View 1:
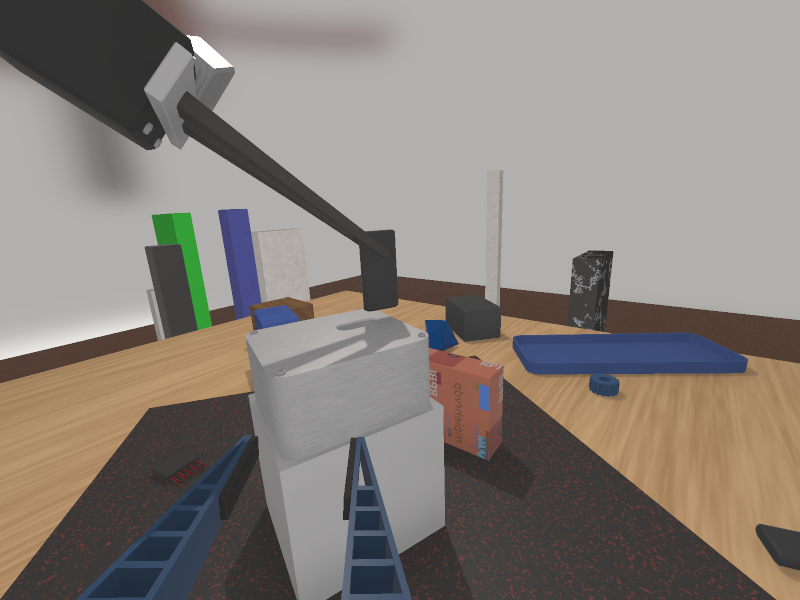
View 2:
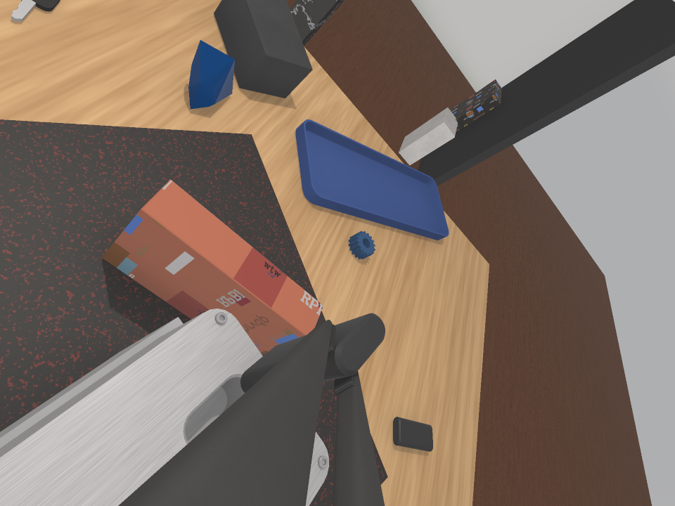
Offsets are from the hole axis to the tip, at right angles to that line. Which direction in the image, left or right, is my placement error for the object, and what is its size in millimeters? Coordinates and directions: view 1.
Right, 16 mm
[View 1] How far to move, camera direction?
9 mm toward the camera.
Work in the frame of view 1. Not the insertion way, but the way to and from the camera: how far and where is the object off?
9 mm too far from the camera
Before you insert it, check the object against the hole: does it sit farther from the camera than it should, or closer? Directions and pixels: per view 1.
Farther
